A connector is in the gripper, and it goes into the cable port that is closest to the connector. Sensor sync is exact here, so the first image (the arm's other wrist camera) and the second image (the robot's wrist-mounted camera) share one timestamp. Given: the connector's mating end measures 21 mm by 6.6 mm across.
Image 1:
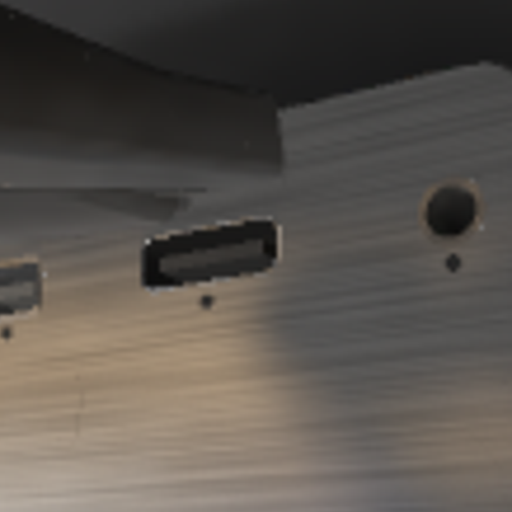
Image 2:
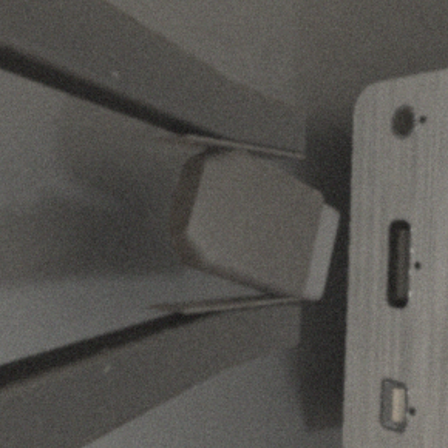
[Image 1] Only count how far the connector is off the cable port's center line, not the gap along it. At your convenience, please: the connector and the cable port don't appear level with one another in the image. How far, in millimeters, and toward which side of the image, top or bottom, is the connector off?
Toward the top, 1.2 mm
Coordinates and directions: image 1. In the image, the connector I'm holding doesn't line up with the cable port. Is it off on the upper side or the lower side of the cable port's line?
upper
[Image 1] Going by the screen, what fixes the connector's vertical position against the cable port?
Bring it lower
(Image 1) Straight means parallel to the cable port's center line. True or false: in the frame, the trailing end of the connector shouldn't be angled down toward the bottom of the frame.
True
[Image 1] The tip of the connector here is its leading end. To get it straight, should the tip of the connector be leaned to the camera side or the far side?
Lean it 20° to the camera side.
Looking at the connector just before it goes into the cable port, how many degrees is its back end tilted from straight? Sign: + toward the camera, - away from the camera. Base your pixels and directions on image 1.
+20°
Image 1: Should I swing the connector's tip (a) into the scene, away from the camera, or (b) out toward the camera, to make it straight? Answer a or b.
b
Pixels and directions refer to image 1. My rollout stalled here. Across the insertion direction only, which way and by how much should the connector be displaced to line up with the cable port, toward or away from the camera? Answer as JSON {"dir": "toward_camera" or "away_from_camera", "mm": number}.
{"dir": "away_from_camera", "mm": 2.1}
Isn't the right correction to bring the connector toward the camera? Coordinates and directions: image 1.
No
